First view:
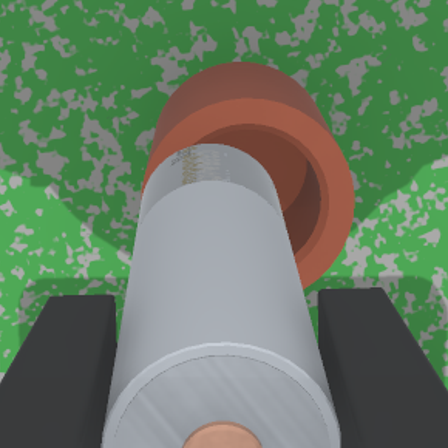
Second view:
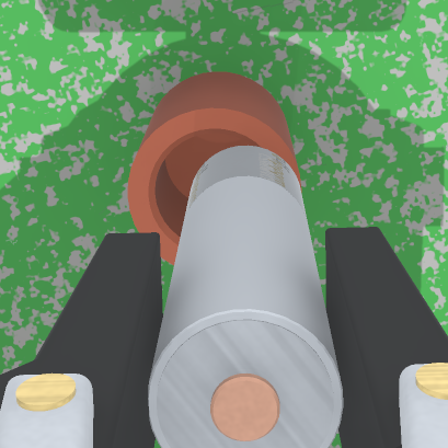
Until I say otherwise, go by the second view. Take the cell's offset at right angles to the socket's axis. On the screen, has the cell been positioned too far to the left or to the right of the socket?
It has been positioned too far to the right.
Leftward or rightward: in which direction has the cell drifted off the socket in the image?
Rightward
